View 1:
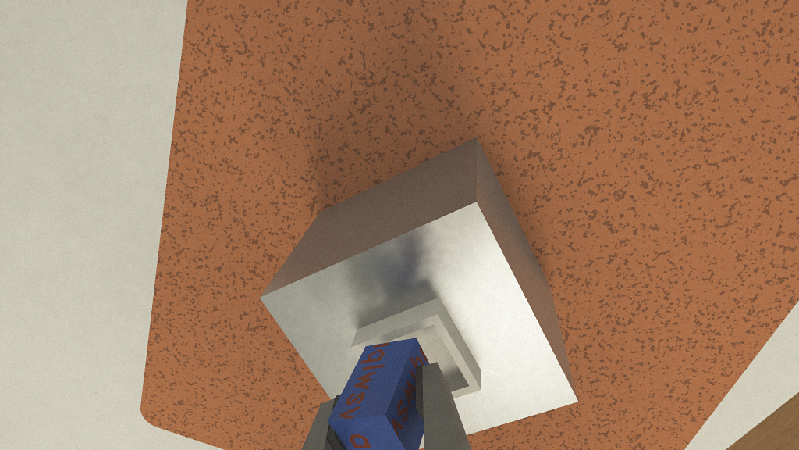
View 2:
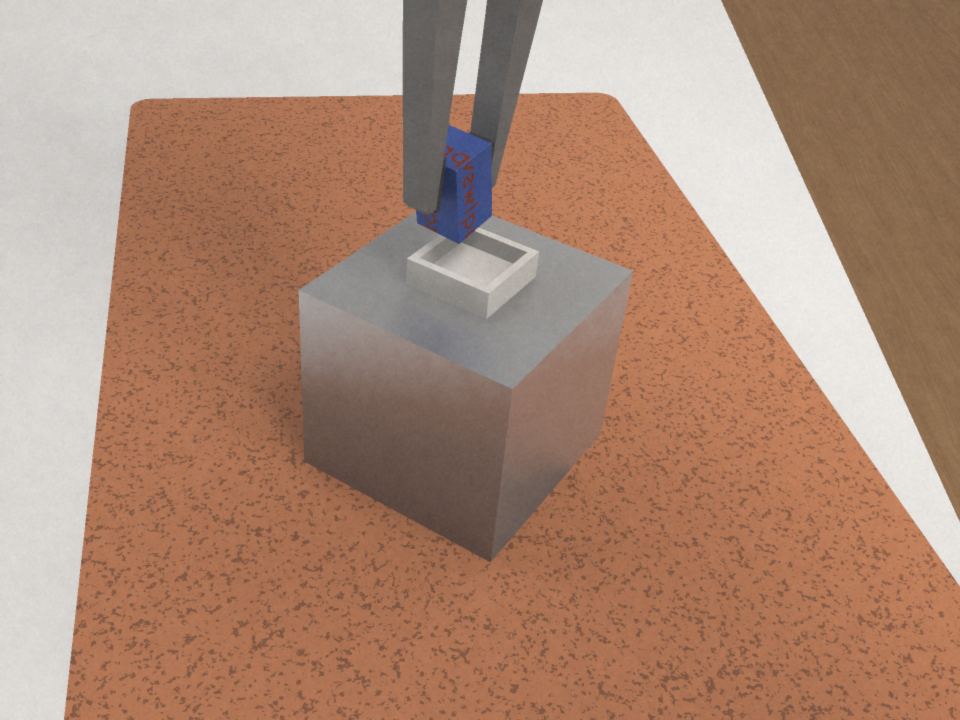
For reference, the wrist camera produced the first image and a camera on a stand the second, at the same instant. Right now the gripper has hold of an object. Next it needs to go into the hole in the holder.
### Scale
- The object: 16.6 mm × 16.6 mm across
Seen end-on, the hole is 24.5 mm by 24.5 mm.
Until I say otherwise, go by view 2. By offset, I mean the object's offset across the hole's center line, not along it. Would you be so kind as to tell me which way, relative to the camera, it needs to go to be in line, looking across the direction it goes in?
Toward the camera

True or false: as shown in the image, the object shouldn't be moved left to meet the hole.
True

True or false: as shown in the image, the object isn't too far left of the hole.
False

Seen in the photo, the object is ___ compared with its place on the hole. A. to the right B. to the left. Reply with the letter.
B

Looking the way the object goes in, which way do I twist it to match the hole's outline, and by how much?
Counterclockwise, 4°

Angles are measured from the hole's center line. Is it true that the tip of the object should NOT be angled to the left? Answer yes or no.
no

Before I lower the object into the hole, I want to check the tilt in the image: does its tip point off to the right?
Yes

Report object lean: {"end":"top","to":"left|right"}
{"end":"top","to":"left"}

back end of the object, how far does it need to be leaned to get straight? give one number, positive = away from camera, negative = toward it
+10°
